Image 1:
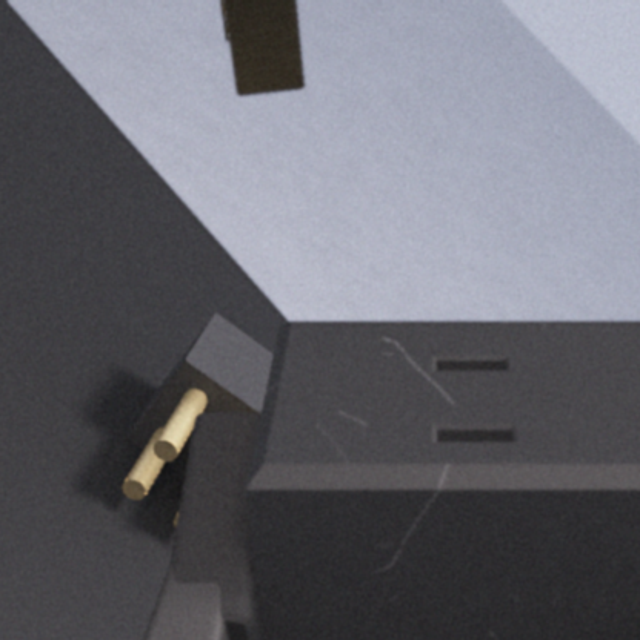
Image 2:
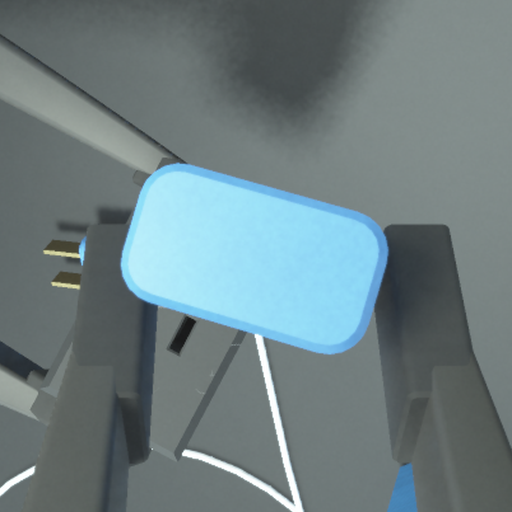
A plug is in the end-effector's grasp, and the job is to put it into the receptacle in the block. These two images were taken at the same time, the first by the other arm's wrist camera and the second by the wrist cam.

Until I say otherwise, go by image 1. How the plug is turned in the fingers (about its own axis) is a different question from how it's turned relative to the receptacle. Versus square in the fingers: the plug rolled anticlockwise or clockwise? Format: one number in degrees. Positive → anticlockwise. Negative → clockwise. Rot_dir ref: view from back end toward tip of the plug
-16
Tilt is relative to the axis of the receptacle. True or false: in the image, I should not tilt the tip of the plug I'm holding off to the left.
False
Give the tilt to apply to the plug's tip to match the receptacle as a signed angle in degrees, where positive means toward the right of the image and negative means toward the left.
-2°
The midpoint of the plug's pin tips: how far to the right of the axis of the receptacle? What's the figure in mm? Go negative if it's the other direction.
-19
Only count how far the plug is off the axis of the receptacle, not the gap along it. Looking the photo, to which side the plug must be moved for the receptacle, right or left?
Right
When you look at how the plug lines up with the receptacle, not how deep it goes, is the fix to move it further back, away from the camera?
No
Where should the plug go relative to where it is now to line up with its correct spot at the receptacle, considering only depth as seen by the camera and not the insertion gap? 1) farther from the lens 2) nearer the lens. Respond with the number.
2
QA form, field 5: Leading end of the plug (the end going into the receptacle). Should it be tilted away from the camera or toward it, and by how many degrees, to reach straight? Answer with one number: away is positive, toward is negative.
-6°
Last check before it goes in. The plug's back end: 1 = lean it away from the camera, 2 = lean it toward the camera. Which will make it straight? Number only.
1
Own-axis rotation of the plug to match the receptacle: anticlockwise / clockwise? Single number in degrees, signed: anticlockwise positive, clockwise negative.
-12
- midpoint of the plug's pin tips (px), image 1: (263, 63)
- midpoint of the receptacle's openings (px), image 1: (472, 396)
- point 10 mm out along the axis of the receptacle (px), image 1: (474, 305)
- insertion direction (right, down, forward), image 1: [0.00, 0.81, 0.58]
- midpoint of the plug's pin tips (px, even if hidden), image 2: (282, 271)
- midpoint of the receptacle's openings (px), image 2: (152, 318)
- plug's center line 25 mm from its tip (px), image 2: (270, 265)
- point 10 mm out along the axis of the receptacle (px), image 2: (146, 323)
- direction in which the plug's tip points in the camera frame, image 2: [0.11, 0.05, 0.99]
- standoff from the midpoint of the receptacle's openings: 27 mm
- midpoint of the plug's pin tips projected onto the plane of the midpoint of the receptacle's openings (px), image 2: (281, 266)
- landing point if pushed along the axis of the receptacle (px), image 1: (283, 314)
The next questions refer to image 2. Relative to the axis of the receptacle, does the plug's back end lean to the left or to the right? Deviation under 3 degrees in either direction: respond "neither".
left
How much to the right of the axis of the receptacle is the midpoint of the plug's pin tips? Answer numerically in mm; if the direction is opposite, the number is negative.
24
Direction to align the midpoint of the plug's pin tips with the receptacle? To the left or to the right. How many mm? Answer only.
24 mm left
